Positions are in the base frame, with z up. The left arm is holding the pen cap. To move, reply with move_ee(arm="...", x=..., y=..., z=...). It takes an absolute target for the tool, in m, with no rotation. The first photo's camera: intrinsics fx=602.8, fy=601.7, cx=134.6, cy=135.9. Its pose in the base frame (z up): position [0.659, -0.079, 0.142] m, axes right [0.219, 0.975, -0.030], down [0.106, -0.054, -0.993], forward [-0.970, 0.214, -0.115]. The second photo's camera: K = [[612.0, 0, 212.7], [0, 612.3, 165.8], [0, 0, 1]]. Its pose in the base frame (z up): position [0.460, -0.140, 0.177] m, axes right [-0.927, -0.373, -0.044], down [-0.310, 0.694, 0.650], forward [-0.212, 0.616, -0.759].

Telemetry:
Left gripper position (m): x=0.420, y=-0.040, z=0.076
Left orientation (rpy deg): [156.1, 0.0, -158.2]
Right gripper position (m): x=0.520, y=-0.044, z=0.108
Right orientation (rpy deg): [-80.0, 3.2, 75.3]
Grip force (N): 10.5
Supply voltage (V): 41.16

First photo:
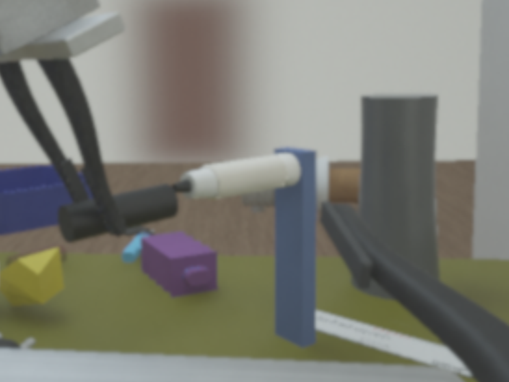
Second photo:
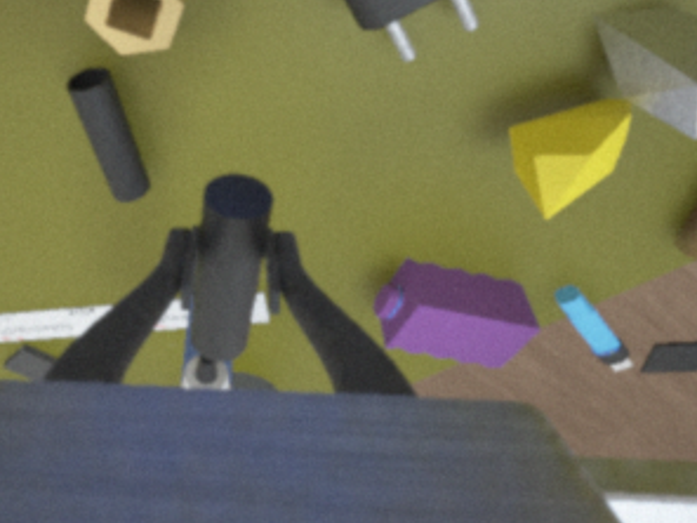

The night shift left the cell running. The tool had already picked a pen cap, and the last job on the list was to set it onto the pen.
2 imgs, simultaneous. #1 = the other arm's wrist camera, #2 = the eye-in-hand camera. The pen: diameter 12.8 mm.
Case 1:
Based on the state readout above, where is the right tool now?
x=0.520, y=-0.044, z=0.108
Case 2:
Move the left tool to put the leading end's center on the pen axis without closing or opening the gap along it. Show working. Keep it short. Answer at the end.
Now at x=0.420, y=-0.040, z=0.076
Move by x=0.003, y=0.001, z=0.006
x: 0.420 + 0.003 = 0.423
y: -0.040 + 0.001 = -0.039
z: 0.076 + 0.006 = 0.082
=> move_ee(arm="left", x=0.423, y=-0.039, z=0.082)
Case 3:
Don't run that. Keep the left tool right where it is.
move_ee(arm="left", x=0.420, y=-0.040, z=0.076)
